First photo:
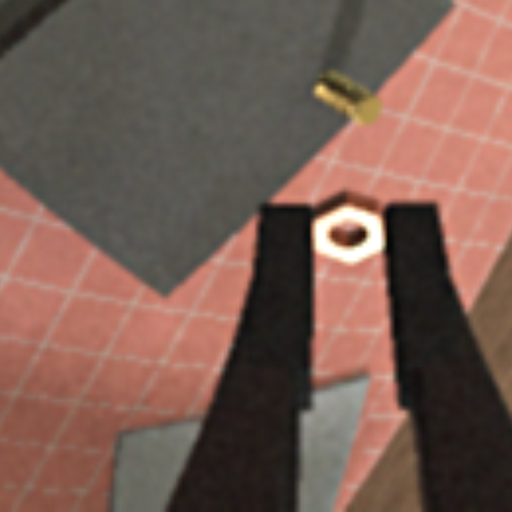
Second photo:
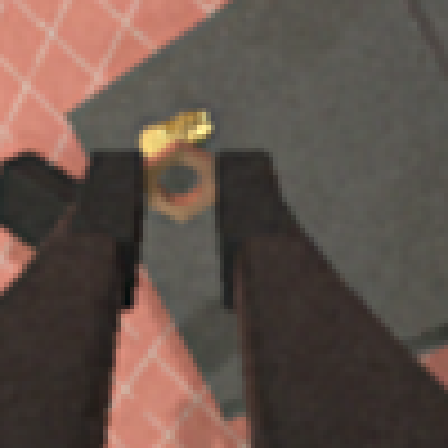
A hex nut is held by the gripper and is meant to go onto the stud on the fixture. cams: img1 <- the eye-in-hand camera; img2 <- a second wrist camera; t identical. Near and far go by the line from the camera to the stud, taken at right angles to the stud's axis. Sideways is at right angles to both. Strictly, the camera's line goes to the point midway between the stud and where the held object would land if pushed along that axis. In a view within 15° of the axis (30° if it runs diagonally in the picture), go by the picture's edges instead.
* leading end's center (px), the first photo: [348, 214]
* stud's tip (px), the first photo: [370, 111]
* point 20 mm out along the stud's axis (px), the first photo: [446, 157]
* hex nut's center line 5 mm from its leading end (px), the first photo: [348, 234]
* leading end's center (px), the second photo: [180, 174]
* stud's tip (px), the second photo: [154, 144]
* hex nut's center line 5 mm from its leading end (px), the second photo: [180, 184]
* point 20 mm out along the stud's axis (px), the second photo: [79, 176]
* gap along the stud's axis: 19 mm
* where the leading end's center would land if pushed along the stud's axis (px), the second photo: [248, 142]
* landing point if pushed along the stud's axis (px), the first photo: [278, 161]
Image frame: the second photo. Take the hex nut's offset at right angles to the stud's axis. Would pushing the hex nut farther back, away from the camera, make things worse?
No
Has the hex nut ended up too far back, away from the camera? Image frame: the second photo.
No
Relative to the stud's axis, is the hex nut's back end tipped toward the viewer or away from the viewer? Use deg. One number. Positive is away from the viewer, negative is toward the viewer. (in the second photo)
-32
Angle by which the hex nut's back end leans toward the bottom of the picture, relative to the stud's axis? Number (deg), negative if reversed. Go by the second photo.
14
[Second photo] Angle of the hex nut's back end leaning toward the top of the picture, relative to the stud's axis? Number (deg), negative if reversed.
-14
